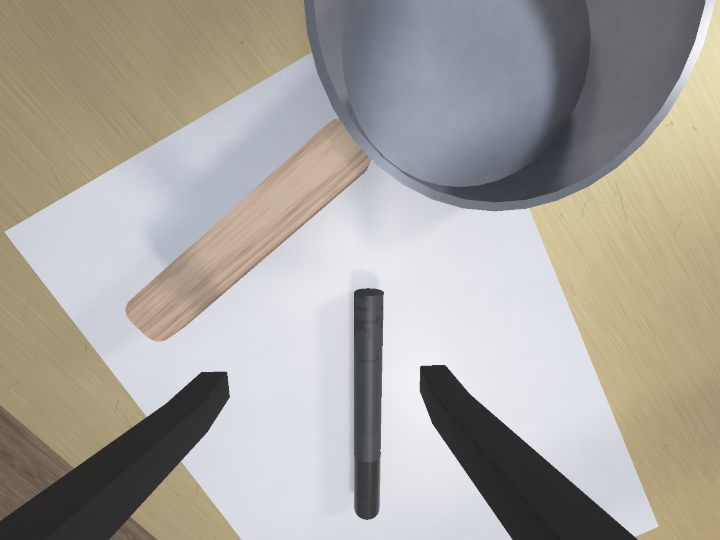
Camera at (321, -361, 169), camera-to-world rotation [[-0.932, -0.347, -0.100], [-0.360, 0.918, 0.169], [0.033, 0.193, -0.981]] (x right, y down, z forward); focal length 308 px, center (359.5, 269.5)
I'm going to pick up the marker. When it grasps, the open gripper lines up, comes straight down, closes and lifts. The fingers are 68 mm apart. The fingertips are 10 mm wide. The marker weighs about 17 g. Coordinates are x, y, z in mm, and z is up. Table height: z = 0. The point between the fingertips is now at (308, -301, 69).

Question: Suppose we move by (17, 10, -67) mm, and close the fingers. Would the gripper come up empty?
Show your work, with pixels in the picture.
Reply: Open fingertips: (240, 323) and (360, 320)
Their height above the table: 1 mm
Way in: a finger hits the marker at (369, 339).
Answer: Yes

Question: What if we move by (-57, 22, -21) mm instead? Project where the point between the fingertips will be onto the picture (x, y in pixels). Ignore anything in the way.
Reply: (430, 436)

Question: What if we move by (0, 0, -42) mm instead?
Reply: (332, 334)
